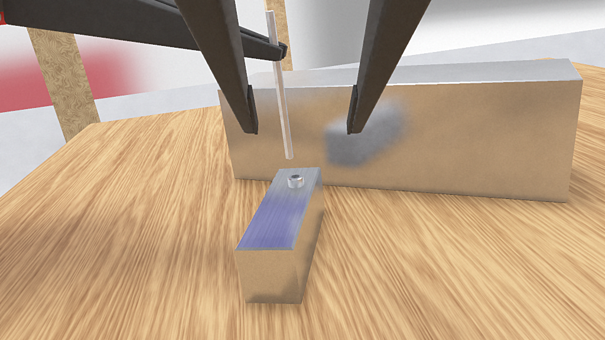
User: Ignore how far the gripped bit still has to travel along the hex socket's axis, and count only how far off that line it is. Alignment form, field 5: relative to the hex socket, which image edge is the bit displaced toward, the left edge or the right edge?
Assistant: Left edge
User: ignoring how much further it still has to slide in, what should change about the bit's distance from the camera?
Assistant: make it farther
